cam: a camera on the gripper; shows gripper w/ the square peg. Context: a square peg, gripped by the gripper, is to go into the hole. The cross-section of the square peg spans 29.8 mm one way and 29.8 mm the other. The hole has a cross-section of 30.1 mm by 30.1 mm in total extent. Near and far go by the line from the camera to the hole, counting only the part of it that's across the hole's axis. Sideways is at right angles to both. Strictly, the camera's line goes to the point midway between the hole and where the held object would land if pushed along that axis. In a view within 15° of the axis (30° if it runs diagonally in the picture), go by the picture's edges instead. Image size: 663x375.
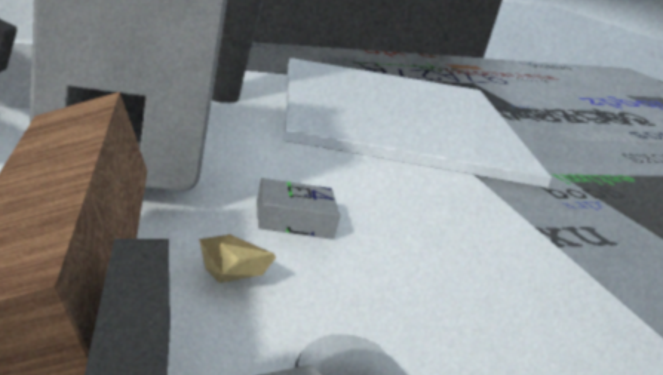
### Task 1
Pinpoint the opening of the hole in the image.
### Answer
[104, 127]

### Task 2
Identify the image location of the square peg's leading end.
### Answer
[92, 143]

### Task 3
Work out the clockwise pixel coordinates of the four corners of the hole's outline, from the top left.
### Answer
[67, 86], [146, 96], [138, 167], [63, 157]

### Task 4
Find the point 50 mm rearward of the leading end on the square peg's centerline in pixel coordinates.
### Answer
[66, 214]

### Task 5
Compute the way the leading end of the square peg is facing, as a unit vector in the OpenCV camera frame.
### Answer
[0.00, -0.42, 0.91]

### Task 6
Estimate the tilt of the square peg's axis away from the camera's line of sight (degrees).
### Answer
25°

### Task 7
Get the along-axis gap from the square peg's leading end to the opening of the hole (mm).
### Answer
35.0 mm

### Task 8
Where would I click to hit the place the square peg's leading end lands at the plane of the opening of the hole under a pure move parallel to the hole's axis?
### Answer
[105, 108]

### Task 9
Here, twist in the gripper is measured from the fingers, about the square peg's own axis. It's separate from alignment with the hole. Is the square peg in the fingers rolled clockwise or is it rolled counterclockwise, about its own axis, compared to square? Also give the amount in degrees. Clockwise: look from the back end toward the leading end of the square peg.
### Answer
Counterclockwise, 16°

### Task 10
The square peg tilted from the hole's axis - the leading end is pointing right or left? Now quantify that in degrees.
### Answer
0°

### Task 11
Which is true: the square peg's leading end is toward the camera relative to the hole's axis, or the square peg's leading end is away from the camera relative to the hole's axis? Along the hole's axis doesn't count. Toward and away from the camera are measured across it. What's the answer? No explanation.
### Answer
Toward

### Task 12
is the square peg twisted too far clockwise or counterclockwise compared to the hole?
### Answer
counterclockwise

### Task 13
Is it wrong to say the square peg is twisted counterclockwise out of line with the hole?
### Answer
No
